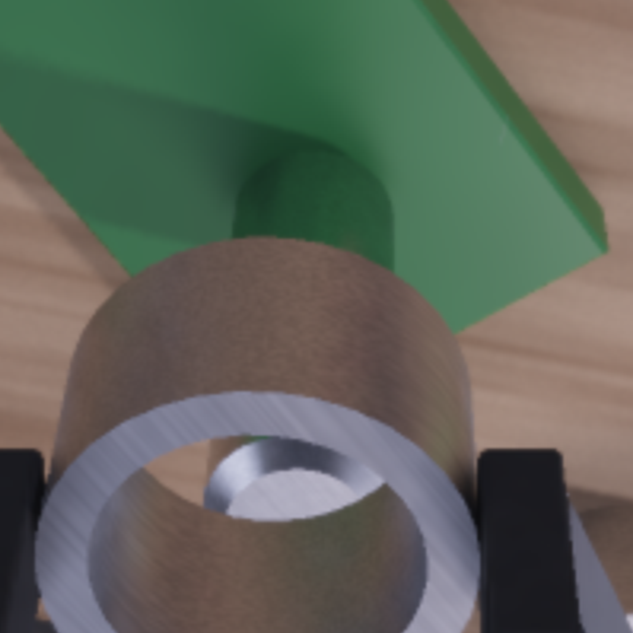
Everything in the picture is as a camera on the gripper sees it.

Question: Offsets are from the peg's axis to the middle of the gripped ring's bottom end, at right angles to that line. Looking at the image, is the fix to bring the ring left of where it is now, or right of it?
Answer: The fix is to bring it right.
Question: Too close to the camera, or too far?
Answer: Too close.
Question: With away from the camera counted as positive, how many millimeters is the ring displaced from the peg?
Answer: -19.0 mm
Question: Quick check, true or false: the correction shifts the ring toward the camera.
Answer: False
